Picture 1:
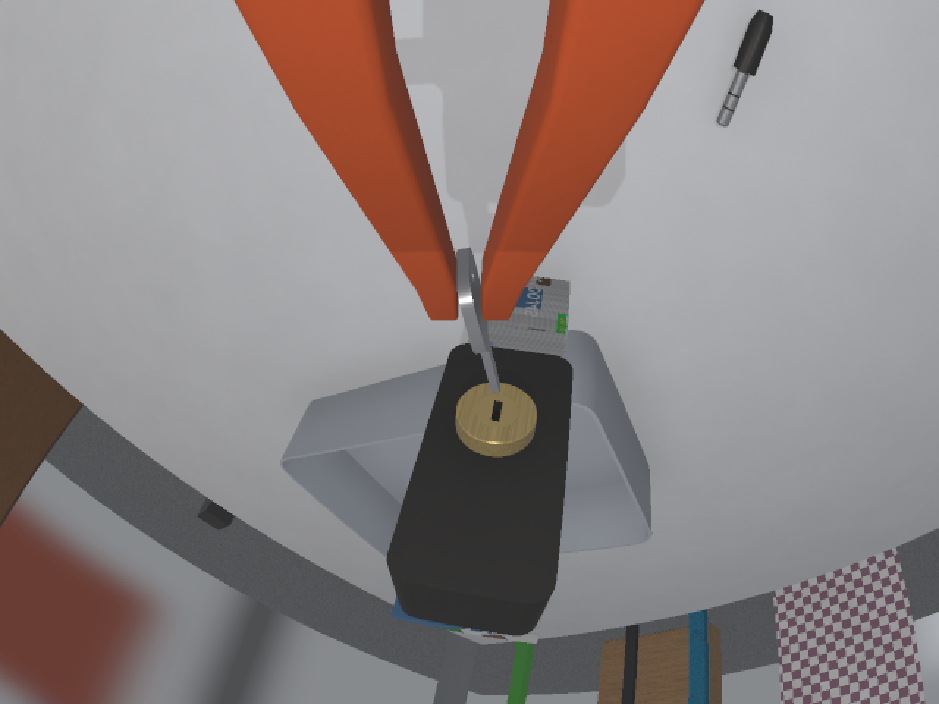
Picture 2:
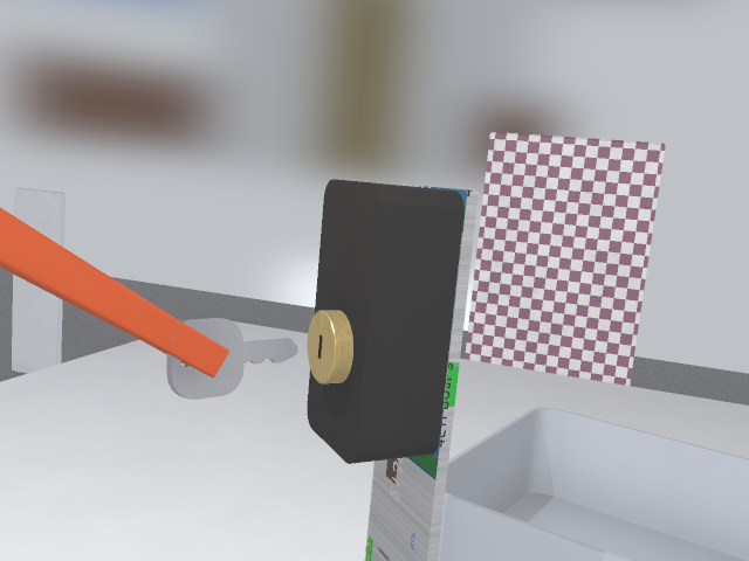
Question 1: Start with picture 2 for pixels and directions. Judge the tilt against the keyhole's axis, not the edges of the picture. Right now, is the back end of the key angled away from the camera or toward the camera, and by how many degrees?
Toward the camera, 14 degrees

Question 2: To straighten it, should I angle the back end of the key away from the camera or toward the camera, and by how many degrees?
Away from the camera, 14 degrees

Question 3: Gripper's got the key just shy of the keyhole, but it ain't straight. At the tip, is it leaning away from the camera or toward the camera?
Away

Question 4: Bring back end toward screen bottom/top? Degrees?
Toward screen top, 3°

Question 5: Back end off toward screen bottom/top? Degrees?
Toward screen bottom, 3°

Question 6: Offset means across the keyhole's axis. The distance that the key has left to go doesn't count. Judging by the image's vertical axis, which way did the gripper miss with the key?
Down

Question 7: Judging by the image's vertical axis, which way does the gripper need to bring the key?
Up

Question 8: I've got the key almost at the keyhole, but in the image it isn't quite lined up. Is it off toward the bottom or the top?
bottom

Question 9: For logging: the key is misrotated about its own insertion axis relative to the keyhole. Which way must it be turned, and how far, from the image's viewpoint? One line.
clockwise 11 degrees
